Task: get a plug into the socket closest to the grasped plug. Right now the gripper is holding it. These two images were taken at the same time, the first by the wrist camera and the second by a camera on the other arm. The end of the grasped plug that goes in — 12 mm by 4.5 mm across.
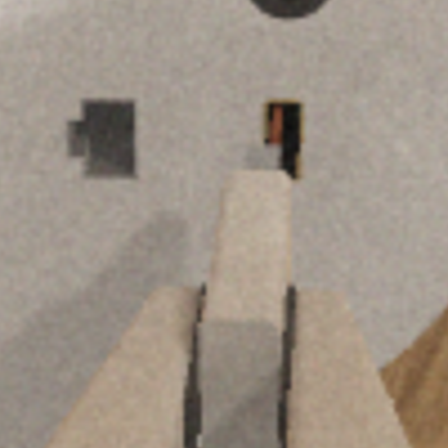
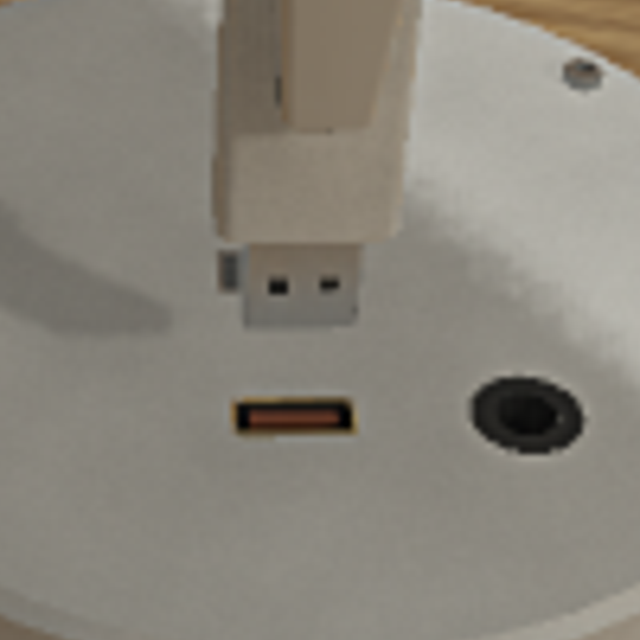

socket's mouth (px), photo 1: (282, 141)
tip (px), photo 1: (263, 183)
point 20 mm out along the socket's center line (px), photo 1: (288, 216)
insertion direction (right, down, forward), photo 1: [-0.07, -0.39, 0.92]
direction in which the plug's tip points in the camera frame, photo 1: [0.01, -0.39, 0.92]
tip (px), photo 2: (297, 317)
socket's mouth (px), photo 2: (294, 417)
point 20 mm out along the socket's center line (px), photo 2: (307, 272)
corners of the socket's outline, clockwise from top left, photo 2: (234, 402), (349, 401), (354, 432), (238, 433)
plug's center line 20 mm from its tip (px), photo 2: (309, 155)
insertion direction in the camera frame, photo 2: [-0.11, 0.71, 0.69]
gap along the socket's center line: 11.4 mm
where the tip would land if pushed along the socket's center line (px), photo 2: (289, 398)
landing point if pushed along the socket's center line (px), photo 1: (261, 142)
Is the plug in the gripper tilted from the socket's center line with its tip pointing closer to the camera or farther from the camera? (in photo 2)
closer
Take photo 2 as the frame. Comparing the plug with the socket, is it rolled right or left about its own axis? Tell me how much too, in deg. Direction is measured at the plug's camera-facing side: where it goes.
right, 2 degrees
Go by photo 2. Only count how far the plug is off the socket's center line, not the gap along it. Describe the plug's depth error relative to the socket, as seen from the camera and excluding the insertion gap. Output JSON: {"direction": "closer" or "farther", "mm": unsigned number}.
{"direction": "farther", "mm": 3.0}
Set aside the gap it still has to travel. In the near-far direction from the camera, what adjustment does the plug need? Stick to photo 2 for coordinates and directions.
Move it nearer the camera.
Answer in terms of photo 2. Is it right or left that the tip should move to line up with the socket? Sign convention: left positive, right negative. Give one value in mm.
-0.7
